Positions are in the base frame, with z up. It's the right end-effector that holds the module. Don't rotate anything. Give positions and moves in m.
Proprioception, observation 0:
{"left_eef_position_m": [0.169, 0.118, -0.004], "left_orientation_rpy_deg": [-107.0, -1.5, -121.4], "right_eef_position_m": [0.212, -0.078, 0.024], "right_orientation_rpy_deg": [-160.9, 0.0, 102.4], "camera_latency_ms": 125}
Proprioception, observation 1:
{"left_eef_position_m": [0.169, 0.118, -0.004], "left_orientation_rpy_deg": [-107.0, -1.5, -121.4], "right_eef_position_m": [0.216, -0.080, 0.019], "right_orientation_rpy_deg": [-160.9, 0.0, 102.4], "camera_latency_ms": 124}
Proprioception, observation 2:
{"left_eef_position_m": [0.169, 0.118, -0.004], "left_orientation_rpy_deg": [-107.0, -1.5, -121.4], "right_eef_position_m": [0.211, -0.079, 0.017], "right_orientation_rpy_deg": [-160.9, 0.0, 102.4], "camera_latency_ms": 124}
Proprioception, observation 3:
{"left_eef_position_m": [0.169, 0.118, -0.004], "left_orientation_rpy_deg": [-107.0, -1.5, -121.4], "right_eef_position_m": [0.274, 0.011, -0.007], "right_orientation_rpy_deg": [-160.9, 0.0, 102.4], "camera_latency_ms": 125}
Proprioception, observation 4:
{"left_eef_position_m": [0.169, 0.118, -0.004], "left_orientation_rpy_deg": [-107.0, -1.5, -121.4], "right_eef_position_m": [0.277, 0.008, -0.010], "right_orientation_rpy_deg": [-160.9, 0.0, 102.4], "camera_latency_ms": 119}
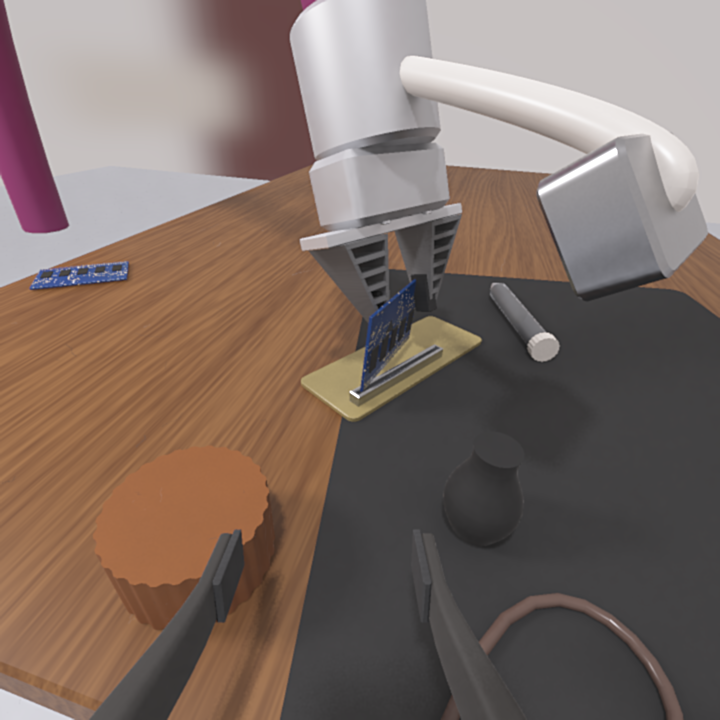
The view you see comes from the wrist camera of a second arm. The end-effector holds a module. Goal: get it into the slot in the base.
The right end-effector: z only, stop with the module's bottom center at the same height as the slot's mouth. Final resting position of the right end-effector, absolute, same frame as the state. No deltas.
[0.277, 0.008, -0.013]
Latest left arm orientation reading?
[-107.0, -1.5, -121.4]
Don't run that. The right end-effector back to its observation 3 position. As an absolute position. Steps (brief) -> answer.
Now at [0.277, 0.008, -0.010]
Move by [-0.003, 0.003, 0.003]
x: 0.277 - 0.003 = 0.274
y: 0.008 + 0.003 = 0.011
z: -0.010 + 0.003 = -0.007
=> [0.274, 0.011, -0.007]
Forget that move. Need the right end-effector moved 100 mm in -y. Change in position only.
[0.000, -0.100, 0.000]
